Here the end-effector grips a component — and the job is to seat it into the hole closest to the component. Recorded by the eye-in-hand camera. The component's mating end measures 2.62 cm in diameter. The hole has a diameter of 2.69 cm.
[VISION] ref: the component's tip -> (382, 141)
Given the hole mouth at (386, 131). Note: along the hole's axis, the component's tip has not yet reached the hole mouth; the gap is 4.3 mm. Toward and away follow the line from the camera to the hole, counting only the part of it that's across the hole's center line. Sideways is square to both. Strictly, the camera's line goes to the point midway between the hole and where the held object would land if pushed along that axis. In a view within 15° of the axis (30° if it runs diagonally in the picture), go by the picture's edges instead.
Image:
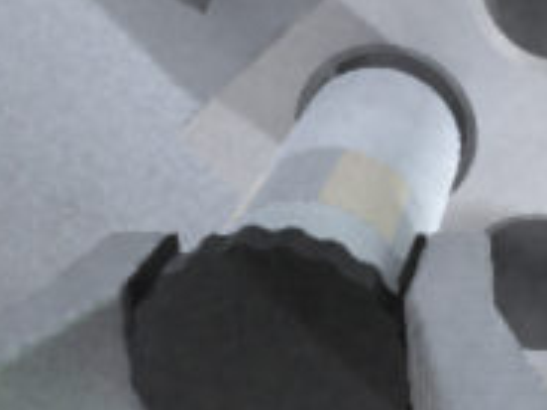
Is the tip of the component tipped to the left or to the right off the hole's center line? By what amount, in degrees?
0°

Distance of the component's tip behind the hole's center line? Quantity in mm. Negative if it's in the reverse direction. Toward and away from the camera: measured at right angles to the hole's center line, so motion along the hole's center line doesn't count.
+0.1

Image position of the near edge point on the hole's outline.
(418, 64)

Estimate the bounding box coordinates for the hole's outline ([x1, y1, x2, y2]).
[307, 55, 465, 204]

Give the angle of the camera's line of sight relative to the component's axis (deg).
23

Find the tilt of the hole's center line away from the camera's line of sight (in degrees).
22

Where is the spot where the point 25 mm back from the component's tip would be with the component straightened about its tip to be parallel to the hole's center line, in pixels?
(354, 200)

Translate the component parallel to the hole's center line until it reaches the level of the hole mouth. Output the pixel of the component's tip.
(386, 132)
